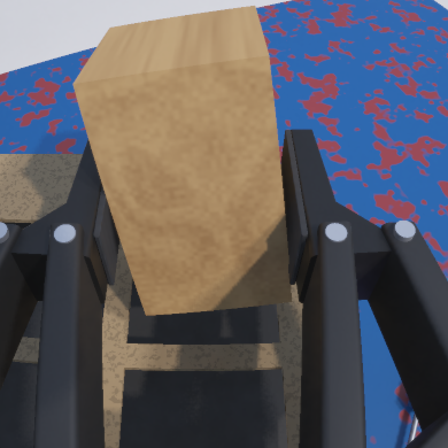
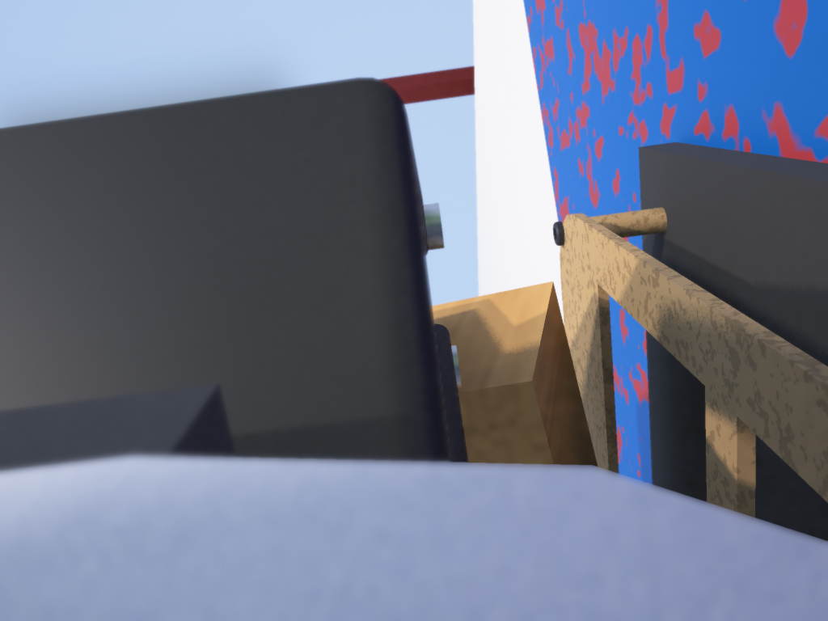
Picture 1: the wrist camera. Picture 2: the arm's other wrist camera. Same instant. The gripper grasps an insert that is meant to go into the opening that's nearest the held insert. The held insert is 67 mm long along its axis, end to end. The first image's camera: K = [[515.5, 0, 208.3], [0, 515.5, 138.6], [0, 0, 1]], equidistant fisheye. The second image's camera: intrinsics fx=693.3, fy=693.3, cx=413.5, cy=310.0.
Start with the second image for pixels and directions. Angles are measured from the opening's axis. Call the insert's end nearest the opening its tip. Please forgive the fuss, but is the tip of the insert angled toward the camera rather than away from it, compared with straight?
Yes
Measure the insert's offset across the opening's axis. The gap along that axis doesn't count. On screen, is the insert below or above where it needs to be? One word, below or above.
above
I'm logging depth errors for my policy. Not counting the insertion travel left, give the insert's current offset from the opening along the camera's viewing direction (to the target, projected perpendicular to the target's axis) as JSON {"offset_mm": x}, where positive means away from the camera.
{"offset_mm": -1.9}
